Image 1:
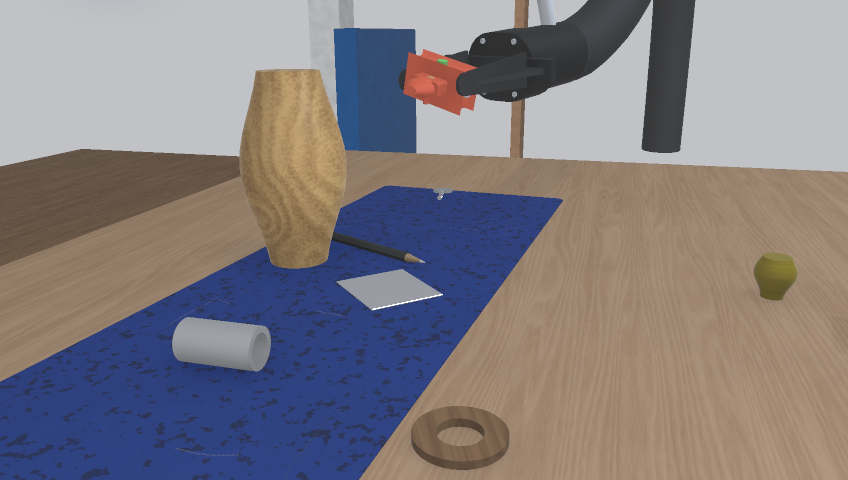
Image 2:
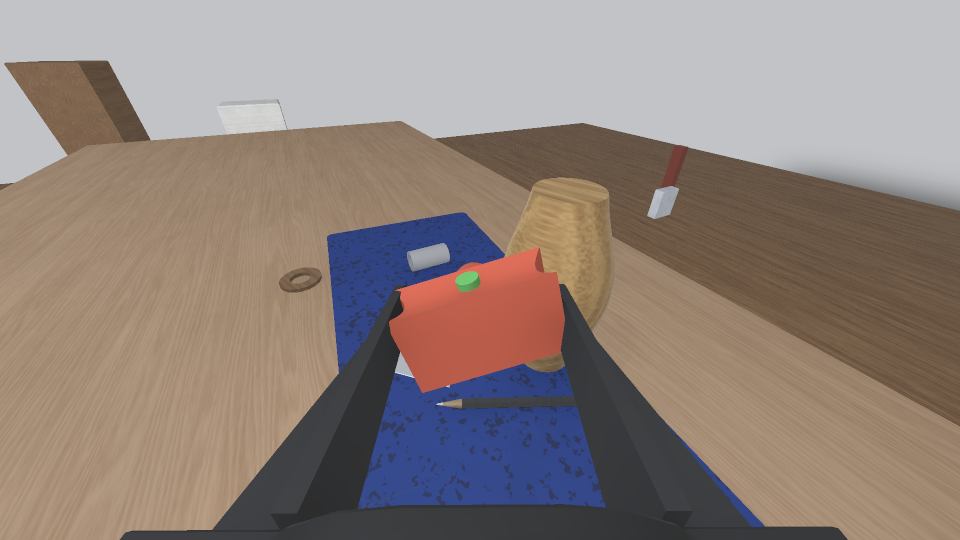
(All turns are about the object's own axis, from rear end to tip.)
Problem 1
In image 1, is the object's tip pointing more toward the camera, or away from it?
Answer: toward

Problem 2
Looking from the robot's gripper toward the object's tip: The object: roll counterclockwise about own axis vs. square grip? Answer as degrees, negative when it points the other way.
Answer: 15
